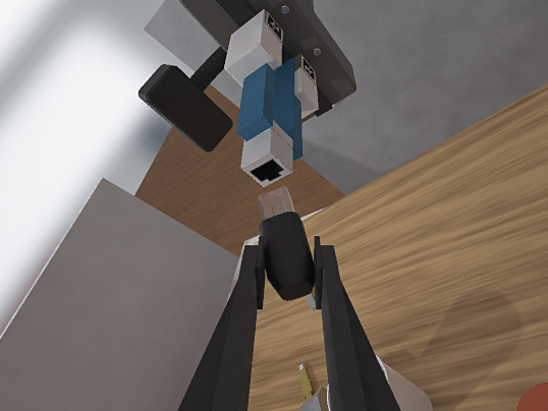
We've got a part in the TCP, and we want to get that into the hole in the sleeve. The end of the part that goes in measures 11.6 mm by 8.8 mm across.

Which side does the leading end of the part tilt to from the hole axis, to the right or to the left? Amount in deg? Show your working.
Leading end at [274, 196]
30 mm back along its center line: [288, 259]
If it were straight, that would be at [271, 264]
The difference has a component of 16.5 px to the right
At about 3.03 px/mm, that's 16.5 / 3.03 = 5.4 mm
Its rear end leans asin(5.4 / 30) = 10° that way, so its leading end points to the left
Answer: left, 10 degrees
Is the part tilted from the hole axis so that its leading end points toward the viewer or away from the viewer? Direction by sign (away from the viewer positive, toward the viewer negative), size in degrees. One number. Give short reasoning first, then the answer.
If it were straight, the part would be seen about 49° from end-on
It's seen about 45° from end-on
Its rear end leans 49 - 45 = 4° toward the viewer, so its leading end points away from the viewer
Answer: 4
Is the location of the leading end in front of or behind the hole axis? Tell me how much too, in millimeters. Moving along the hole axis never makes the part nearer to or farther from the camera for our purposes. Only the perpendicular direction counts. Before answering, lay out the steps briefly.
Leading end at [274, 196], hole at [266, 170]
Gap along the axis ≈ 27.0 mm
Pushed straight in, it lands at [275, 149]
Its miss has a component of 22.0 px toward the viewer
Scale that way ≈ 1.63 px/mm
Offset = 22.0 / 1.63 = 13.5 mm
Answer: in front, 13.5 mm
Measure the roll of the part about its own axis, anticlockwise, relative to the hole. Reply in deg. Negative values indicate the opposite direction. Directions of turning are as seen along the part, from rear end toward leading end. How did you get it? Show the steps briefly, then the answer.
Across its leading end, its midline runs from [260, 201] to [288, 190]
Matched to the hole, that would run from [262, 204] to [285, 187]
So it's rolled about 20° clockwise
Answer: -20
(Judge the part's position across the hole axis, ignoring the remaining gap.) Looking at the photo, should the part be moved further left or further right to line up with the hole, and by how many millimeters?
Further left, 3.6 mm
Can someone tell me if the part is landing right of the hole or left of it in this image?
It's landing right of it.
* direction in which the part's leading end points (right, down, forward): [-0.19, -0.66, 0.72]
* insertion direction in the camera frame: [0.00, -0.73, 0.69]
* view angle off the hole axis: 45 degrees
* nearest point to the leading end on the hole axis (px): [264, 217]
